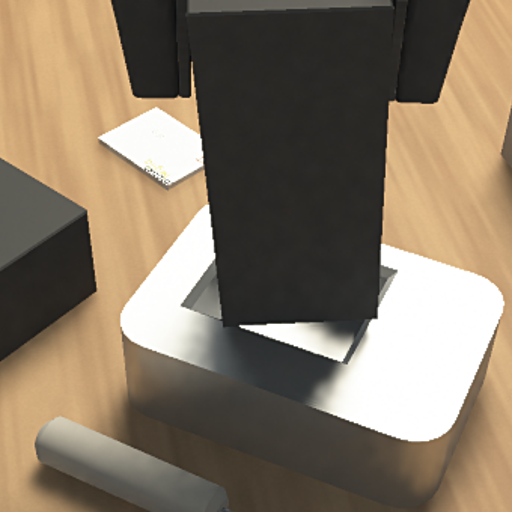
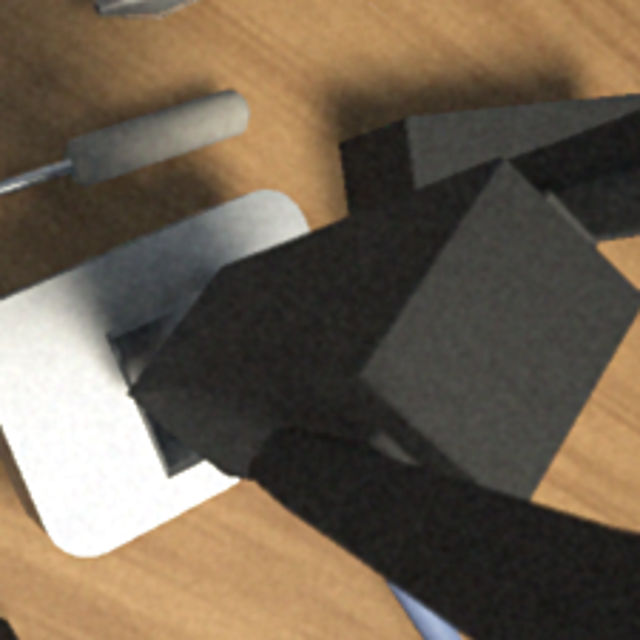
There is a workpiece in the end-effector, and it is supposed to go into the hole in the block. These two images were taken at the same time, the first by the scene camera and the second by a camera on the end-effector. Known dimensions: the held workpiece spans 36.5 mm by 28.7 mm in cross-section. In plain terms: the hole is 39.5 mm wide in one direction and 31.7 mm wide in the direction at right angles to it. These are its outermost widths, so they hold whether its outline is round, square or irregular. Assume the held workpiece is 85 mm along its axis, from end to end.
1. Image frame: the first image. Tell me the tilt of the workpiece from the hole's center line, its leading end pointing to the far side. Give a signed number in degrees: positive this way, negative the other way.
4
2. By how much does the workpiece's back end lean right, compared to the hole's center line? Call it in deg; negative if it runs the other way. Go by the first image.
-4
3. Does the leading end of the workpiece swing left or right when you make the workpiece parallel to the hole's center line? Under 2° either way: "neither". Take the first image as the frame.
left
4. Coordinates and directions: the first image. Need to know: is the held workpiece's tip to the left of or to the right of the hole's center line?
right
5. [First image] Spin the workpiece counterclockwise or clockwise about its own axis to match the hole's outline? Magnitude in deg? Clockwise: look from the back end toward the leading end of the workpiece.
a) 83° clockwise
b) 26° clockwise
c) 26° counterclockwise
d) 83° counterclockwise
b
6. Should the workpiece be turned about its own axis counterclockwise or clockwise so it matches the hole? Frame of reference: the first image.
clockwise
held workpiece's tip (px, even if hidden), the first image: (297, 279)
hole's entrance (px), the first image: (292, 287)
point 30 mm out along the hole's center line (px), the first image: (297, 192)
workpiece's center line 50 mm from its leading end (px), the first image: (291, 116)
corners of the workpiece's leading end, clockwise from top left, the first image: (223, 242), (364, 235), (375, 318), (225, 326)
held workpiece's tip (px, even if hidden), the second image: (221, 370)
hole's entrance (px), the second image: (220, 367)
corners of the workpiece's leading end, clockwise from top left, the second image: (220, 269), (310, 348), (223, 474), (127, 394)
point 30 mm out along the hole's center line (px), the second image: (288, 373)
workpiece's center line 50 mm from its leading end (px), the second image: (352, 353)
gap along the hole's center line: 3.3 mm
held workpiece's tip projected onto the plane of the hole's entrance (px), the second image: (215, 370)
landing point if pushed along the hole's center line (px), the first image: (296, 289)
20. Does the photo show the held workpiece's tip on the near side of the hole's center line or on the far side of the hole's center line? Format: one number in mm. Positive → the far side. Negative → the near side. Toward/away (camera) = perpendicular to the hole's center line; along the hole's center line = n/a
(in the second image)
-1.1
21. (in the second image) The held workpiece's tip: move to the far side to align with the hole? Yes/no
yes
